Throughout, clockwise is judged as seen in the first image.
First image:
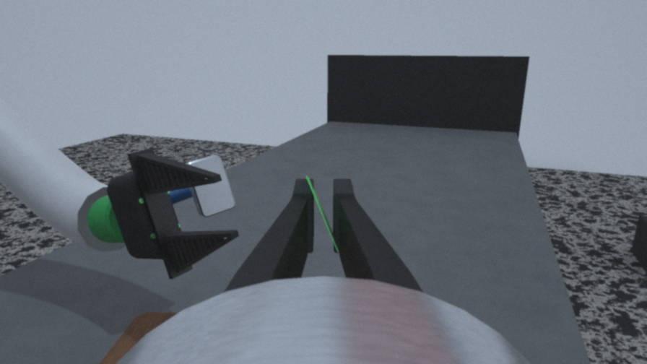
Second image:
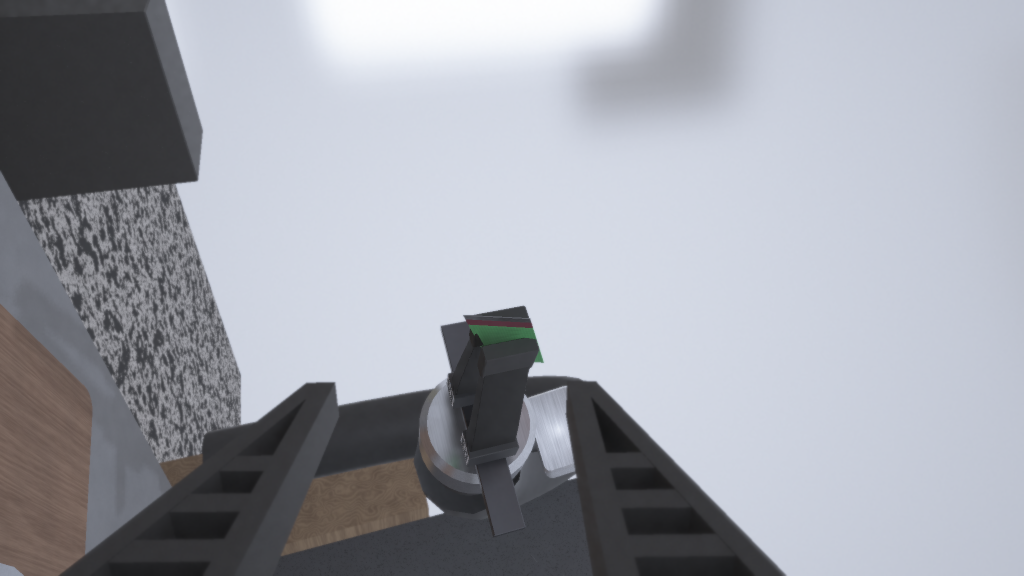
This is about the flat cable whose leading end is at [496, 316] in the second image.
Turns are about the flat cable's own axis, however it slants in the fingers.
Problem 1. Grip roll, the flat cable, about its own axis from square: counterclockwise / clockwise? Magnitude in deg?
23 degrees counterclockwise
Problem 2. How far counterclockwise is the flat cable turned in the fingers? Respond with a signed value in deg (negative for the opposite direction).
23
